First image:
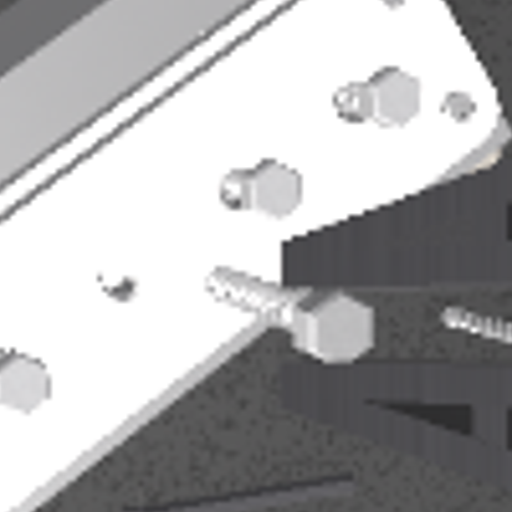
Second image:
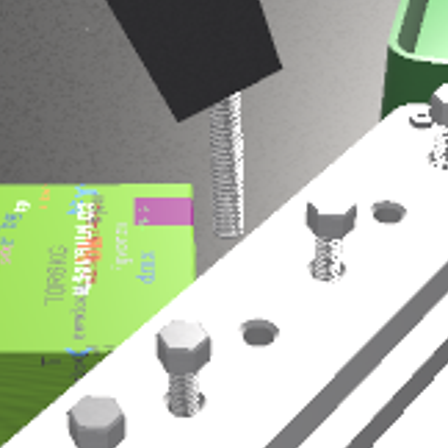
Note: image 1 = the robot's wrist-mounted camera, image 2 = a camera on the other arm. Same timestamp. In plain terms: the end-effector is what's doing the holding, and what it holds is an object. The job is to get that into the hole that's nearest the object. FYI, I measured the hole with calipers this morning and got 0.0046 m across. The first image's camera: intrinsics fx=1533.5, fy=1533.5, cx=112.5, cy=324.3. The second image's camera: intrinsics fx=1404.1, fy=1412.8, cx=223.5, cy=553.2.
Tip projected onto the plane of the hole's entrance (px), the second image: (225, 345)
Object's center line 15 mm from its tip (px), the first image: (277, 304)
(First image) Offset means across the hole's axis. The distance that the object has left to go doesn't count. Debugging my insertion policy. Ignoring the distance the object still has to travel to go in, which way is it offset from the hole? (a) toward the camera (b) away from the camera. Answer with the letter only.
b
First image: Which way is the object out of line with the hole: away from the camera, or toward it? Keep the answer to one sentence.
It is out of line away from the camera.
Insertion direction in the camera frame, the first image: [-0.27, -0.13, 0.95]
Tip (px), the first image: (220, 282)
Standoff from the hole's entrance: 0.0191 m
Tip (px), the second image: (228, 231)
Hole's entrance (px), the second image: (258, 332)
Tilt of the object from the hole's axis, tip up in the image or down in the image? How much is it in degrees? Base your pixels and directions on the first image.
1° up
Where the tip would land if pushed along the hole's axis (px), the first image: (166, 265)
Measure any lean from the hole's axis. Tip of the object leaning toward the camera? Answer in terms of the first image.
Yes
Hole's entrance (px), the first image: (123, 276)
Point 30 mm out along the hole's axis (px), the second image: (266, 145)
